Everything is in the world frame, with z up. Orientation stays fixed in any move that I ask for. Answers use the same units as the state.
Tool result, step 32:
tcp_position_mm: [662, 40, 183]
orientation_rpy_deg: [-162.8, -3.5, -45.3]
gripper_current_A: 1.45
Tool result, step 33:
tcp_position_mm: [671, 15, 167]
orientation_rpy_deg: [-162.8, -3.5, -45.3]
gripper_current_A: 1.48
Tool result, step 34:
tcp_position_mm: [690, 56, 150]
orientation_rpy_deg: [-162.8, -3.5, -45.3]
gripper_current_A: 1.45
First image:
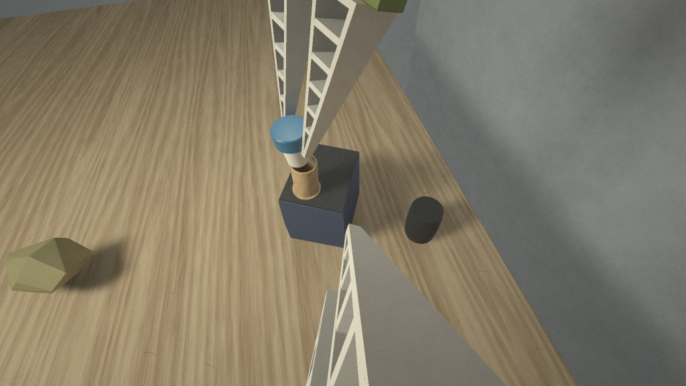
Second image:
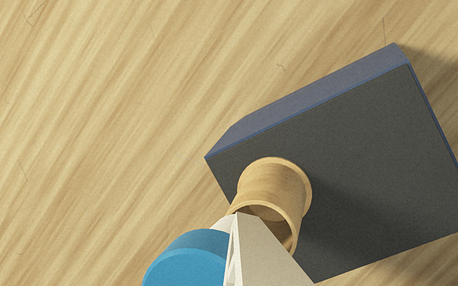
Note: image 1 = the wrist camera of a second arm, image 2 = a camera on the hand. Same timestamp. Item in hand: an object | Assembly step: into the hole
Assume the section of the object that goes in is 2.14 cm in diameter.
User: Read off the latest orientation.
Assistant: [-162.8, -3.5, -45.3]
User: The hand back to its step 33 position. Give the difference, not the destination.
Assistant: [-19, -41, 17]
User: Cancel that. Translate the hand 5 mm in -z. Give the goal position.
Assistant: [690, 56, 145]
